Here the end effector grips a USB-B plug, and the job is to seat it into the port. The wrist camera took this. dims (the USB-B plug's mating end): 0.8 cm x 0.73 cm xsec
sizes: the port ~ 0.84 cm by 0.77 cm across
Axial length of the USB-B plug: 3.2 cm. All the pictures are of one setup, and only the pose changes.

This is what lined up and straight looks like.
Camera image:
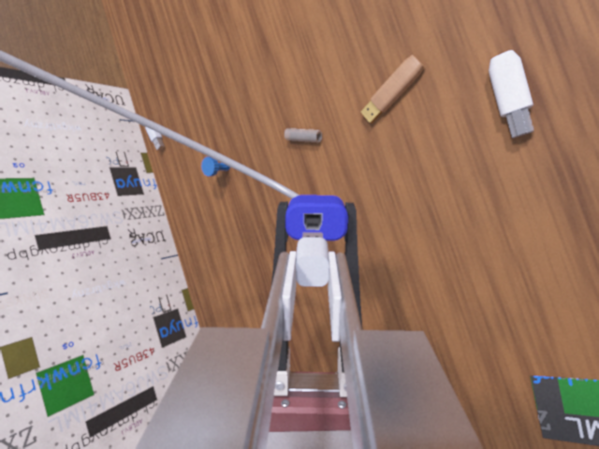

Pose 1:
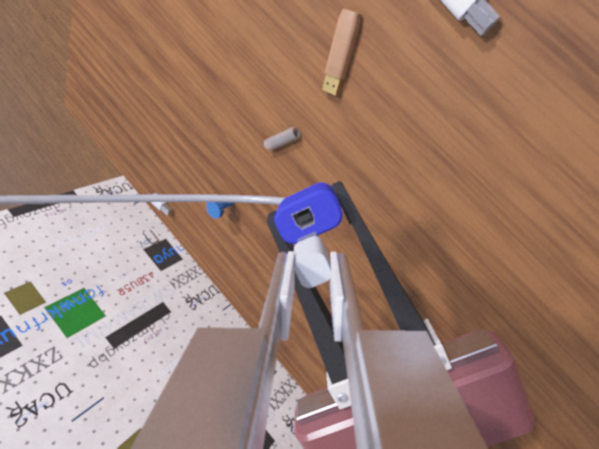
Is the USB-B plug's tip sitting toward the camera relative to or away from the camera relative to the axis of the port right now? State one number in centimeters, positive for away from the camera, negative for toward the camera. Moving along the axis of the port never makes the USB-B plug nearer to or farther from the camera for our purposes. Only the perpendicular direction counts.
0.56
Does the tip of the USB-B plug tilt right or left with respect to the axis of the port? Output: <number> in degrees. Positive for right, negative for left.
-2
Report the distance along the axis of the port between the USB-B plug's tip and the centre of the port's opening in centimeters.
1.65 cm
